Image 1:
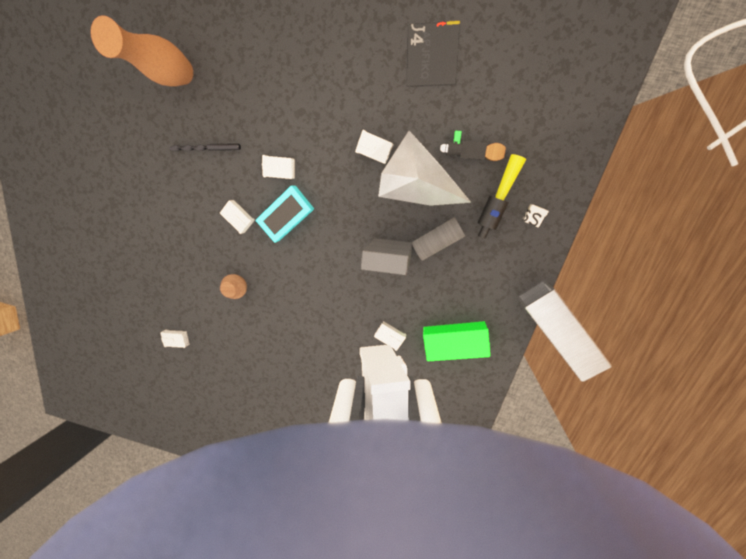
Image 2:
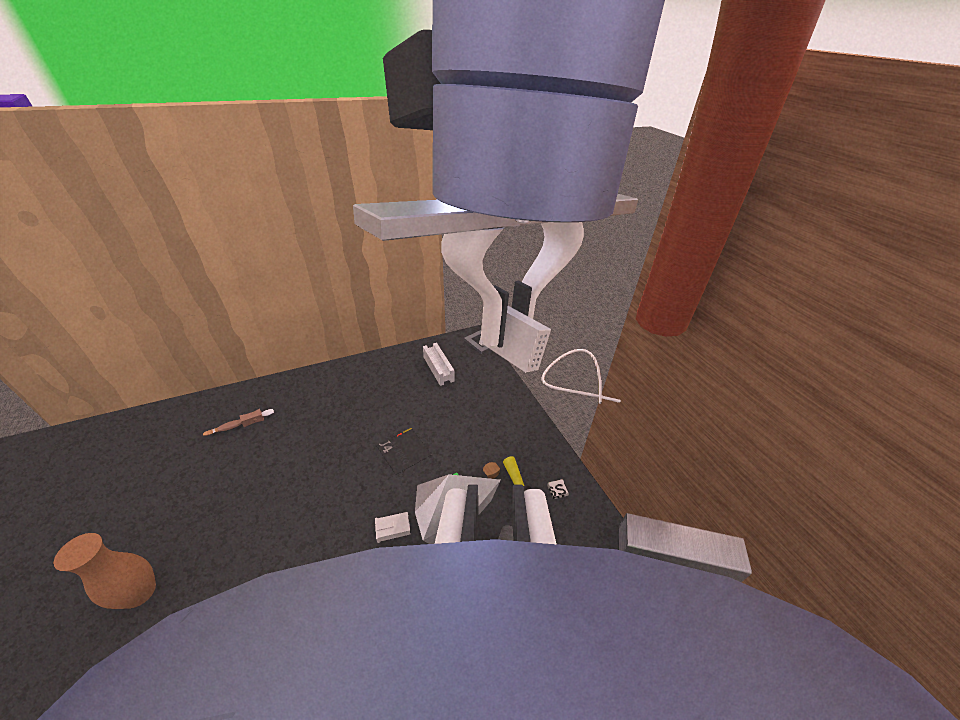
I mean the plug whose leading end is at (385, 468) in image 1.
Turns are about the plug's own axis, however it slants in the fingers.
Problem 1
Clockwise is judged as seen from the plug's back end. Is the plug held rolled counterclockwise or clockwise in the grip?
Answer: counterclockwise
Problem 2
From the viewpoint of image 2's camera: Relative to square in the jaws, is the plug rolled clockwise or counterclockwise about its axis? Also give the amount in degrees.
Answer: clockwise, 11 deg
